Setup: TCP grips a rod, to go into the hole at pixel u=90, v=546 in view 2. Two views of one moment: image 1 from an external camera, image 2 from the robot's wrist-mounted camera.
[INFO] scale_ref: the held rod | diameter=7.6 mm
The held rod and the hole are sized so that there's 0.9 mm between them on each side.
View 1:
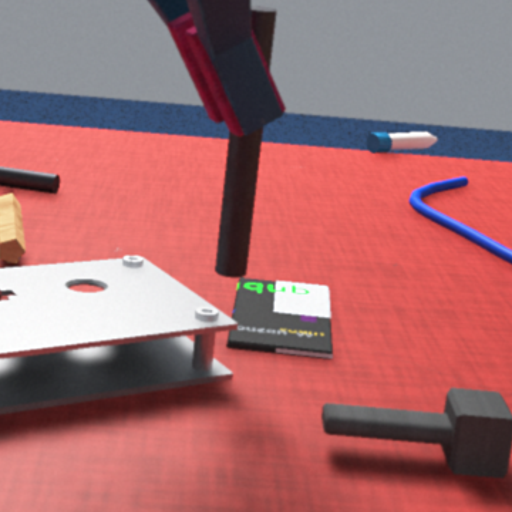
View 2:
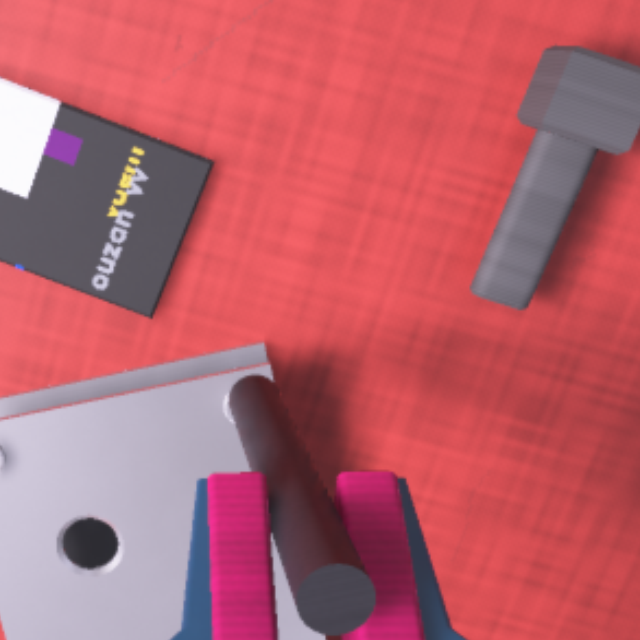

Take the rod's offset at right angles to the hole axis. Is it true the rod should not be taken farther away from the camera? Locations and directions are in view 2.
No
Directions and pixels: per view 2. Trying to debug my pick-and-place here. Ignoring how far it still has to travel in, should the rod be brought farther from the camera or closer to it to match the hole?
Farther
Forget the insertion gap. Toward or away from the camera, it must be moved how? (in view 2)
Away from the camera
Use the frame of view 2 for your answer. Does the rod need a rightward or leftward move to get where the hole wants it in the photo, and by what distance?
Leftward, 25 mm
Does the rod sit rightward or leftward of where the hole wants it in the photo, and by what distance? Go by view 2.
Rightward, 25 mm
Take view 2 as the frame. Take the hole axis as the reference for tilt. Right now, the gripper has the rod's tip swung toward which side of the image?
Left
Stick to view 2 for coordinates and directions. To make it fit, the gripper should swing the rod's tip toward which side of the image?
Right
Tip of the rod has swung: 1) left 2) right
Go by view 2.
1
